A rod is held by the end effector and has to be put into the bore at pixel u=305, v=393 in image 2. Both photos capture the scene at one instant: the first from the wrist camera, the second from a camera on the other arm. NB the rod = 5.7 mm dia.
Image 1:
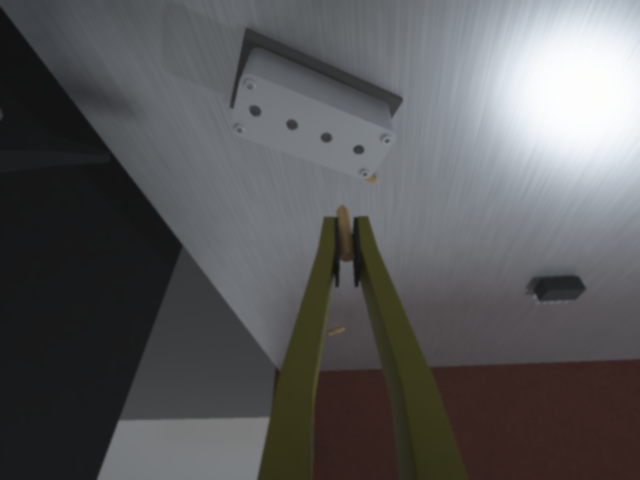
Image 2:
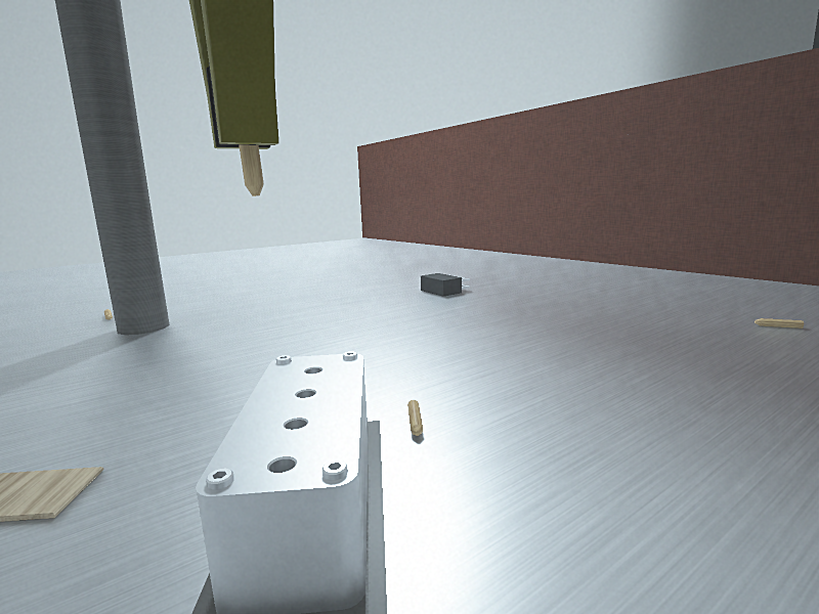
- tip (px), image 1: (341, 206)
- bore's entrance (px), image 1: (326, 138)
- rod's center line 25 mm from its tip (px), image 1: (346, 250)
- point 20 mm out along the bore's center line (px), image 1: (326, 158)
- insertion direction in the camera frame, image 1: [0.01, -0.77, 0.64]
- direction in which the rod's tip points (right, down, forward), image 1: [-0.03, -0.75, 0.66]
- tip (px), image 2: (256, 196)
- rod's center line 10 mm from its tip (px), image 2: (251, 162)
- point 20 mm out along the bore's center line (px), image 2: (300, 337)
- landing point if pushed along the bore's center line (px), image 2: (277, 391)
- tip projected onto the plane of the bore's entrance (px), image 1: (337, 125)
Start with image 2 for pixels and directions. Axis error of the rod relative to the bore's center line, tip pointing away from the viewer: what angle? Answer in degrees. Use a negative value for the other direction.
-2
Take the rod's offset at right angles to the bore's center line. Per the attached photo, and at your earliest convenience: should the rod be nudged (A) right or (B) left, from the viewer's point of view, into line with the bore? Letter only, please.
A
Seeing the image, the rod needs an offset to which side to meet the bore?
The right
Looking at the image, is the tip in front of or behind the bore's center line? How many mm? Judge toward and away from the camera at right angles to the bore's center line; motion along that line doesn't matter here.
behind, 5.0 mm
